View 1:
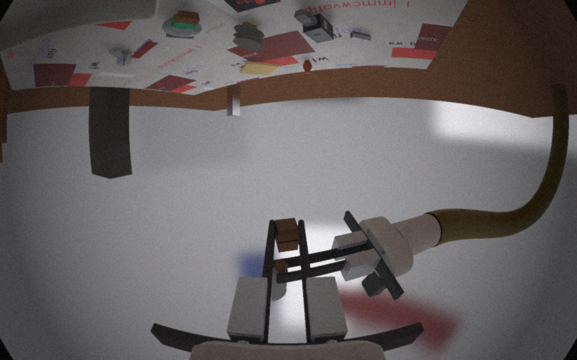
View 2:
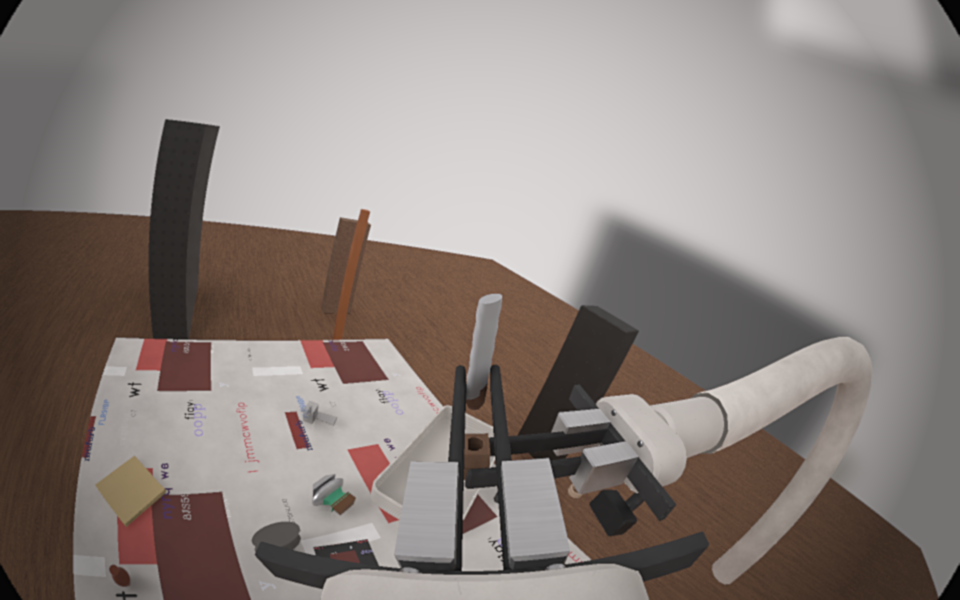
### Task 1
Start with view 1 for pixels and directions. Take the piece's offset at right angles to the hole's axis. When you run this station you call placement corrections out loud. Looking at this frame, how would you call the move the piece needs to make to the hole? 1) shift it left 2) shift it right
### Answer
2

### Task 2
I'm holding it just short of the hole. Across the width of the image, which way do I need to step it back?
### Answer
To the right.

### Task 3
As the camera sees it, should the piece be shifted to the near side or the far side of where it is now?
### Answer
the far side

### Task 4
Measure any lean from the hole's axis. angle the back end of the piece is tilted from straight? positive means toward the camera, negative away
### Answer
+8°
